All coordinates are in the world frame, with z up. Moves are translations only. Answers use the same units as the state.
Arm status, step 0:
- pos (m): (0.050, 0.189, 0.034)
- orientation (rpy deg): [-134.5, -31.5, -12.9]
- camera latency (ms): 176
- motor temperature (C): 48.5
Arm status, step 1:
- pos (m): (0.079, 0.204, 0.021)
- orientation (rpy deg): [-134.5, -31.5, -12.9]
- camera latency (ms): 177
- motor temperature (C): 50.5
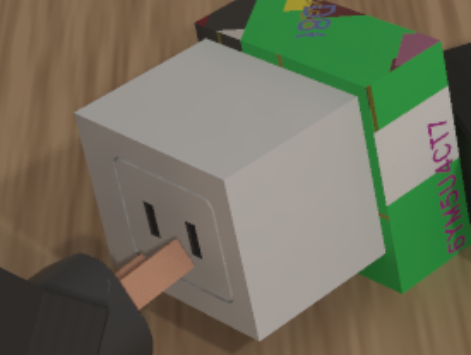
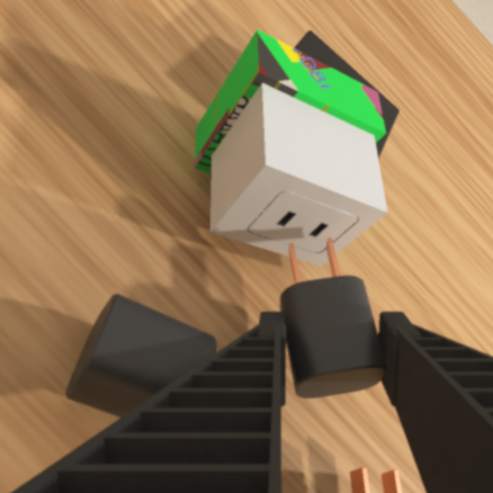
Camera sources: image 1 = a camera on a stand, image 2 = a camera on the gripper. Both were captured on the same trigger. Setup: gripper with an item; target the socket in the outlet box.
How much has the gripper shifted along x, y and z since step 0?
(0.029, 0.015, -0.013)
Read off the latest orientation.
[-134.5, -31.5, -12.9]
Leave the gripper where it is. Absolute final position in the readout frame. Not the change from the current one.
(0.079, 0.204, 0.021)
